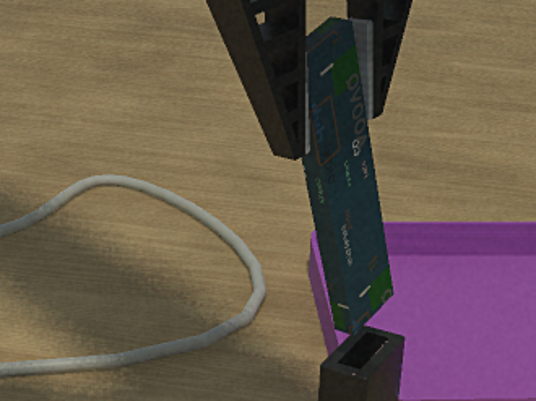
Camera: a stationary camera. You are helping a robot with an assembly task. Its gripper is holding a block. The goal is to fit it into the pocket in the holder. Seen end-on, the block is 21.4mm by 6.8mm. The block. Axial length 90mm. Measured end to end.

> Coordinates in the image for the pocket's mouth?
(363, 350)
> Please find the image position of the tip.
(364, 312)
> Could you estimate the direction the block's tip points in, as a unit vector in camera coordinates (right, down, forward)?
[0.18, 0.71, 0.68]
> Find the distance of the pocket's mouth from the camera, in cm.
39.0 cm
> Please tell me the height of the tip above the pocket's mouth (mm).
10
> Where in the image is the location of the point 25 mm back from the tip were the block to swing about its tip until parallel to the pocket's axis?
(371, 236)
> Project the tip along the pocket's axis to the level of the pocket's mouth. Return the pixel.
(362, 343)
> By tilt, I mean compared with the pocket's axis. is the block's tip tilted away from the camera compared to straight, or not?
yes
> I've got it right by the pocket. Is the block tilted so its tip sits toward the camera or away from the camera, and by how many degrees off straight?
Tip away from the camera, 12°
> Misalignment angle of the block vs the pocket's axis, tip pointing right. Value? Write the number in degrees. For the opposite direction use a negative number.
12
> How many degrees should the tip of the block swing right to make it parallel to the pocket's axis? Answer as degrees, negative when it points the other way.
-12
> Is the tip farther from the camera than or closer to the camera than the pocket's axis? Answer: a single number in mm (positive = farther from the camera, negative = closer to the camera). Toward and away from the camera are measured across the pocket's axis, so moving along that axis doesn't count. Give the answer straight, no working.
4
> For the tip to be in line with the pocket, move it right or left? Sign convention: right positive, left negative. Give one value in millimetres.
1
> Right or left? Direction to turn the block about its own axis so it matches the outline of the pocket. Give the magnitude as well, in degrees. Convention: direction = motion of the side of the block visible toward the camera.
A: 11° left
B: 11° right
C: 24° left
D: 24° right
B
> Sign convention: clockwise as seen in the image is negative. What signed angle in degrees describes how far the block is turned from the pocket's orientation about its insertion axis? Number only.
-11
